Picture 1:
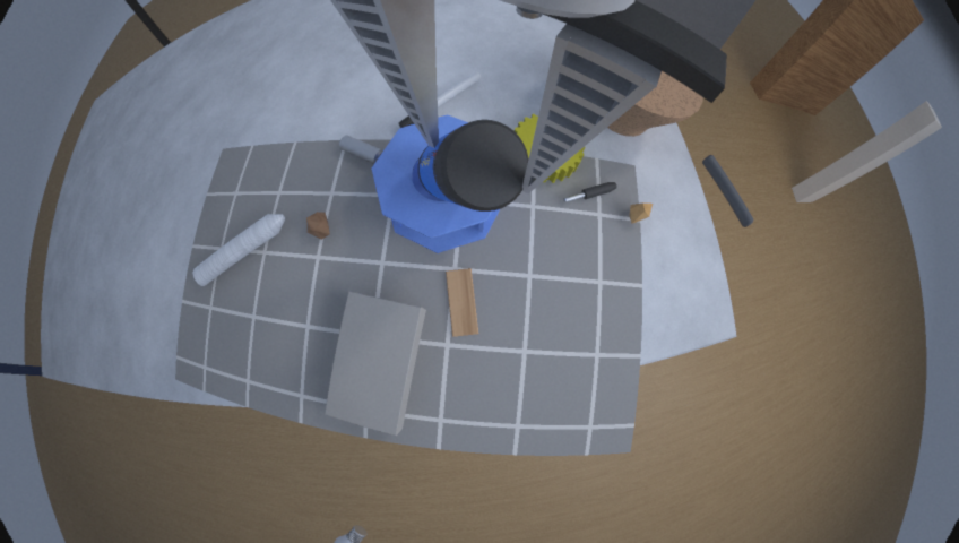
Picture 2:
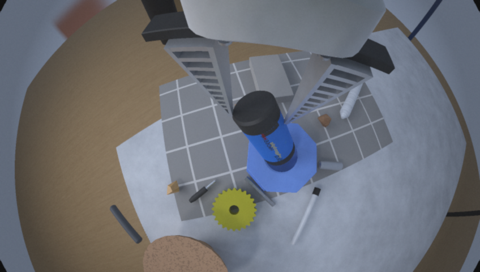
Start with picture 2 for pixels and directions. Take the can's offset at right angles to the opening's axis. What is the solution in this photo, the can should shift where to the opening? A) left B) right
B

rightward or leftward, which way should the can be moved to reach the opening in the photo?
rightward

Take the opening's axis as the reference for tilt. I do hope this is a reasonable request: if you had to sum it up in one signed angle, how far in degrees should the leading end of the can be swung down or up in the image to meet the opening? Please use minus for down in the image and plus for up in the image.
+18.5°

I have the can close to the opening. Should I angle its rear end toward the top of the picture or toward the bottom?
Bottom

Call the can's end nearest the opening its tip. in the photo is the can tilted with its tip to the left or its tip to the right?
right

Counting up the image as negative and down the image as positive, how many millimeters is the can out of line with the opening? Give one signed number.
-2.6 mm
